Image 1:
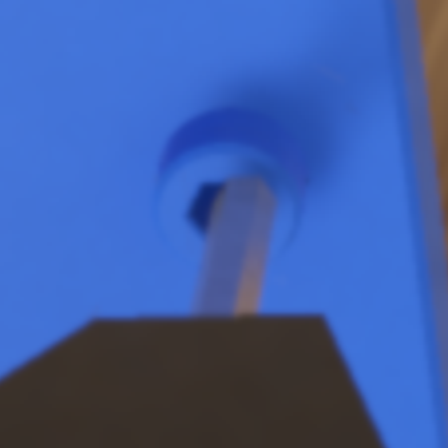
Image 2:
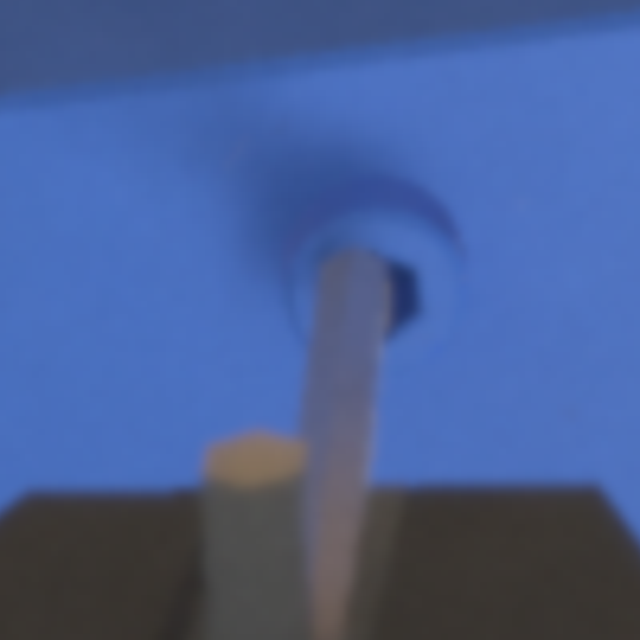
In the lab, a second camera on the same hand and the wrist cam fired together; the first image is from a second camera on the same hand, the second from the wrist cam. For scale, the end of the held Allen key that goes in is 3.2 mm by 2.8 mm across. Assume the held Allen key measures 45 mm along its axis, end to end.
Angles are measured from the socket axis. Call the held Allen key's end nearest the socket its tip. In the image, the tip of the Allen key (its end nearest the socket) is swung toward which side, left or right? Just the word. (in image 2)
right

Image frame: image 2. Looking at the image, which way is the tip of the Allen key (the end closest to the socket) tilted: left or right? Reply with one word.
right

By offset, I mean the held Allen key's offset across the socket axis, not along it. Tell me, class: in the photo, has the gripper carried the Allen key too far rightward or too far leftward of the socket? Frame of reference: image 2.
It has carried it too far leftward.

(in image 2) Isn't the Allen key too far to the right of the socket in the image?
No

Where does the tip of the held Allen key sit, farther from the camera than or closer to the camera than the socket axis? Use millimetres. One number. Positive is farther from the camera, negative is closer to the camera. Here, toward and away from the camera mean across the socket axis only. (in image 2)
-1.1

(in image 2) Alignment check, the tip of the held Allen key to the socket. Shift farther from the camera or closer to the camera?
Farther

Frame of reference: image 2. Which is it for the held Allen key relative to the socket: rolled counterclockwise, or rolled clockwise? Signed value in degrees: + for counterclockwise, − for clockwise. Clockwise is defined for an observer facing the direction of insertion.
-4
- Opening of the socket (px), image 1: (226, 213)
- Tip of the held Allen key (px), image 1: (246, 200)
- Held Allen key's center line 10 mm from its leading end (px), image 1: (226, 297)
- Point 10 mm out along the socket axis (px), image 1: (207, 326)
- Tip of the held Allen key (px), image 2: (355, 278)
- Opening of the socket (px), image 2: (376, 298)
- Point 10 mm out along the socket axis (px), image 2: (385, 408)
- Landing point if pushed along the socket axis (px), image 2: (355, 275)
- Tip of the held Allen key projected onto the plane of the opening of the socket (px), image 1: (246, 197)

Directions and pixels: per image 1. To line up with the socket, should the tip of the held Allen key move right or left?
Left

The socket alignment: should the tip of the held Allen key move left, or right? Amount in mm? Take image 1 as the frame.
0.9 mm left
